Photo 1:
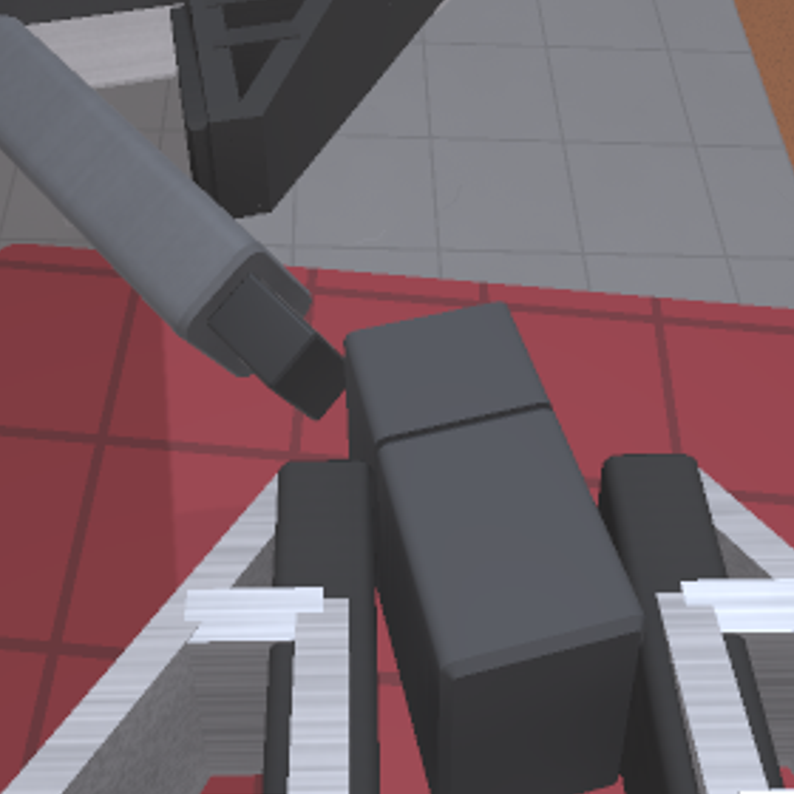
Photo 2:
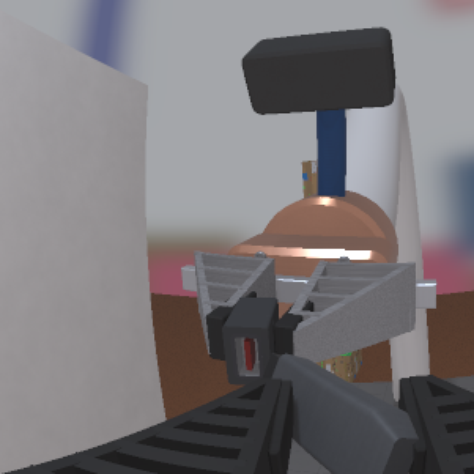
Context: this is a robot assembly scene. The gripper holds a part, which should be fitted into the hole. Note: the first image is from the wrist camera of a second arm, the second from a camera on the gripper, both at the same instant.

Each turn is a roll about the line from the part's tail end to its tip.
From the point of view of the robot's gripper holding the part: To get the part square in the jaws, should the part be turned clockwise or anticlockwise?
anticlockwise
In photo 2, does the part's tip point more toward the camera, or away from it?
away
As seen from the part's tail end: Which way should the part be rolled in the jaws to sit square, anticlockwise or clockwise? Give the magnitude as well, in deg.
24° anticlockwise
